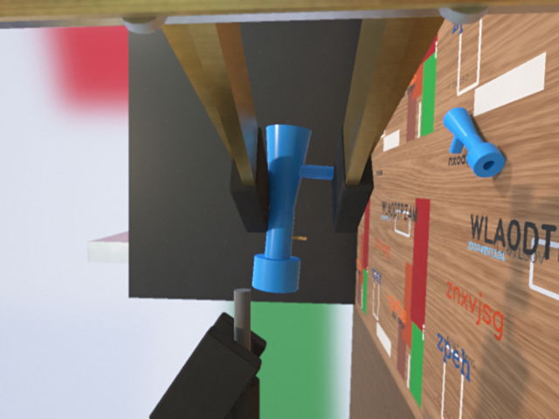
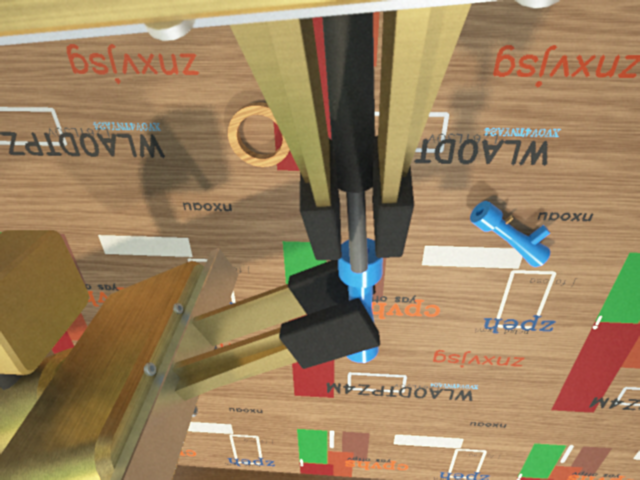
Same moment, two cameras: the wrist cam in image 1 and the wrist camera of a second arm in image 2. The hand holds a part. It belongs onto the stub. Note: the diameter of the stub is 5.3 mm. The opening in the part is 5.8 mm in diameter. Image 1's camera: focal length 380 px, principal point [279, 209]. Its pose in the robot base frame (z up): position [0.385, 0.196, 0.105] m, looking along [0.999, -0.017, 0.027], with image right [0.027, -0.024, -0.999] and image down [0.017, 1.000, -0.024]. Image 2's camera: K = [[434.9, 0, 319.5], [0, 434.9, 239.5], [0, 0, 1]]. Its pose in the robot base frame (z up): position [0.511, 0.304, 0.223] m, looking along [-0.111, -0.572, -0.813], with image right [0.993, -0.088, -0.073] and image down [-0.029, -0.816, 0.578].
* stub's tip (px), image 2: [359, 268]
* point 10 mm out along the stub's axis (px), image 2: [360, 293]
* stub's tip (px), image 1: [242, 290]
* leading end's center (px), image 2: [360, 250]
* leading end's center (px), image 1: [275, 287]
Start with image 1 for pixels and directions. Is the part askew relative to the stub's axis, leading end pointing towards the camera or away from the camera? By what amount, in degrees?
away, 2.3°
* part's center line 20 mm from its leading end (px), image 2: [360, 293]
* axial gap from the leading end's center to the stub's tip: 0.8 mm
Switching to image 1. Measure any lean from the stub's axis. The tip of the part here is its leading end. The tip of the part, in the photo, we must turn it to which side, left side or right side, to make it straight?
right
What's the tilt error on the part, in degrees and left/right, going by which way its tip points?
4.9° left
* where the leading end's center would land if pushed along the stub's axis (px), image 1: [275, 290]
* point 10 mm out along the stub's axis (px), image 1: [242, 259]
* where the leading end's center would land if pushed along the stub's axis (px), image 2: [360, 248]
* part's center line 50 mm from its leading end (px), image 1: [288, 132]
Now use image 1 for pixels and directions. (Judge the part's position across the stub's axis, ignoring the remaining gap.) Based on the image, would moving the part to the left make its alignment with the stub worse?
No
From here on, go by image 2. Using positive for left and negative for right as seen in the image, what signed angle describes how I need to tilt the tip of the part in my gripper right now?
1.7°
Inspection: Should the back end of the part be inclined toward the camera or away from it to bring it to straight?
The back end should be inclined 5.1° toward the camera.
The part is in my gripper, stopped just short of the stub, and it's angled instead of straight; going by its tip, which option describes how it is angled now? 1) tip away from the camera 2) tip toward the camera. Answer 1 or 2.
2
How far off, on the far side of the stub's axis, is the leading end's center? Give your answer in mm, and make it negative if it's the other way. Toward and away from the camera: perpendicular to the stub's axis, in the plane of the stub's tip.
10.5
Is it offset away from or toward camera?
Away
